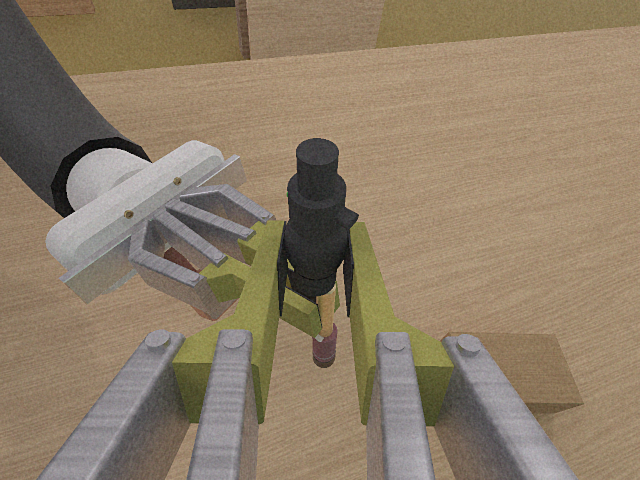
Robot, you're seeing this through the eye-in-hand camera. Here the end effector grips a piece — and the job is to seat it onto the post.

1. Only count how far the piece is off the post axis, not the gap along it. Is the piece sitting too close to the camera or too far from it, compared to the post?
Too close
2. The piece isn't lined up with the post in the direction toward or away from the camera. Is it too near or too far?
Too near
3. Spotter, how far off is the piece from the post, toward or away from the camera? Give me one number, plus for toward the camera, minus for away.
+3.0 mm
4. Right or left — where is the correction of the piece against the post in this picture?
Right
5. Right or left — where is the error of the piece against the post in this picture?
Left
